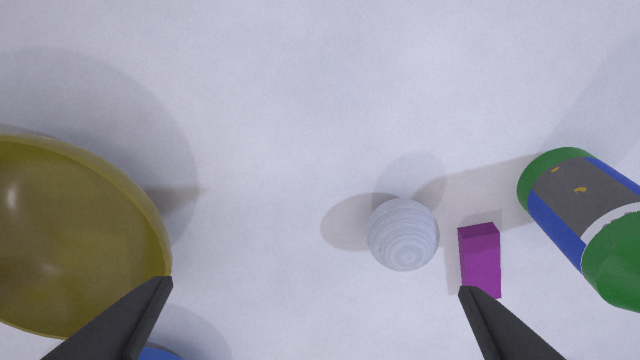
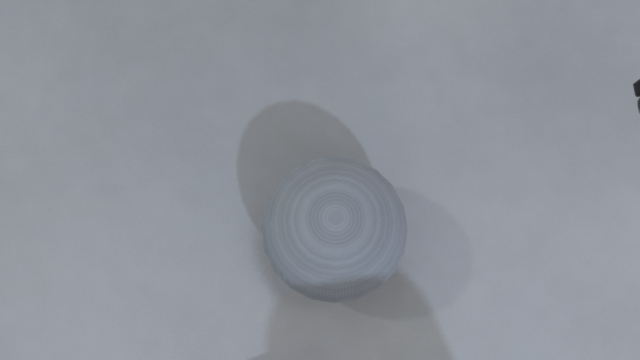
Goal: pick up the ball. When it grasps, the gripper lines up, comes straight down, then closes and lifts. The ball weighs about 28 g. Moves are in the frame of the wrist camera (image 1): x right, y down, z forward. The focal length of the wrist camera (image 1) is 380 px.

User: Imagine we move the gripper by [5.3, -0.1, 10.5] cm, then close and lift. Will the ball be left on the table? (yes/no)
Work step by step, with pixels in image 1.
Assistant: Open fingertips: [329, 233] and [483, 238]
Their height above the table: 2.7 cm
Way in: clear.
The fingers overlap it by 1.8 cm from their tips.
Width at the pads: 4.2 cm
Once gripped, the pads press on it about 10° from head-on.
Weight: about 28 g
Center of mass: [401, 234], 0.3 cm horizontally from the middle of where it's gripped
The pads can hold that.
Answer: no
